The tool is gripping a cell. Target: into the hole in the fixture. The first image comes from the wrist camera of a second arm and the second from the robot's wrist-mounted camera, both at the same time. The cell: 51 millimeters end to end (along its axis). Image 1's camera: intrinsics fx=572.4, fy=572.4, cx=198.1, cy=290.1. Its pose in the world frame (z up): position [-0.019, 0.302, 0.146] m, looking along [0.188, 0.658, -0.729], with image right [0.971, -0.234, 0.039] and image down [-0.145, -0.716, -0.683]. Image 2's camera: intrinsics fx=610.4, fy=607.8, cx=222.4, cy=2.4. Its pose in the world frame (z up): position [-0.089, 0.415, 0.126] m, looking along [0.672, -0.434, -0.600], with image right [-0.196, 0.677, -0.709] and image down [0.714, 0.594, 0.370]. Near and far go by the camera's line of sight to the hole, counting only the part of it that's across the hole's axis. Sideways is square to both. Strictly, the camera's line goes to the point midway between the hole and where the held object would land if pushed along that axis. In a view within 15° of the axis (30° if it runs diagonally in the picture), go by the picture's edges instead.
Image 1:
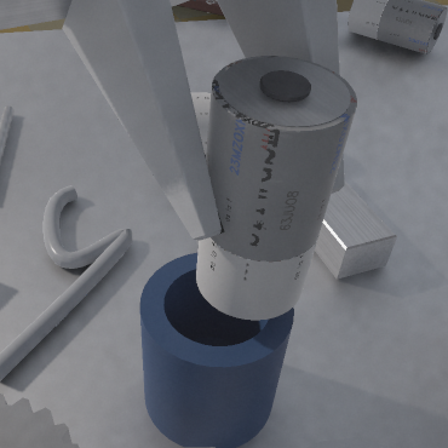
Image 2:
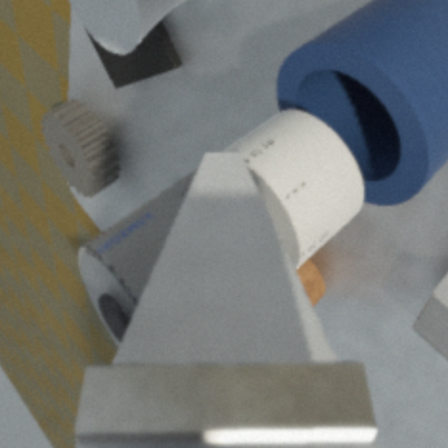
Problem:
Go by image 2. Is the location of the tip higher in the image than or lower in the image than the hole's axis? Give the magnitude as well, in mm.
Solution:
Lower, 1.9 mm

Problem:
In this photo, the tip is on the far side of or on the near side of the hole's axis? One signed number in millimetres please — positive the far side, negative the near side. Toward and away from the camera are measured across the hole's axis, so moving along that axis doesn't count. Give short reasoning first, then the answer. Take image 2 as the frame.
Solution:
Image 2: tip at (314, 163), hole at (345, 126)
Image 1: tip at (249, 279), hole at (217, 303)
Let g be the gap along the axis, d the offset away from image 2's camera, and s the offset downward in image 2
s ≈ 1.9 mm
In image 2 it looks 10.2 mm out along the axis: 0.77 g + 0.64 d - 0.01 s = 10.2
In image 1 it looks 7.2 mm across the axis (right is positive): 0.99 d - 0.11 s = 7.2
Solving: g = 7.1 mm, d = 7.5 mm
Final answer: 7.5

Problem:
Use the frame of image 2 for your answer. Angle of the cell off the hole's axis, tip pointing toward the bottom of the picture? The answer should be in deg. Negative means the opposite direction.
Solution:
2
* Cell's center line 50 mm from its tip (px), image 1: (284, 89)
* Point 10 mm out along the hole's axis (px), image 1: (219, 275)
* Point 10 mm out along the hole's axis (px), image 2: (315, 150)
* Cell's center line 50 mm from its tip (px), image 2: (119, 317)
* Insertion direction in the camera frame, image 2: [0.71, -0.37, 0.60]
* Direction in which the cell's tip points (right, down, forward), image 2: [0.73, -0.36, 0.58]
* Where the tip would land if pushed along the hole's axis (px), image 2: (334, 146)
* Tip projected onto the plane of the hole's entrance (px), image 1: (246, 298)
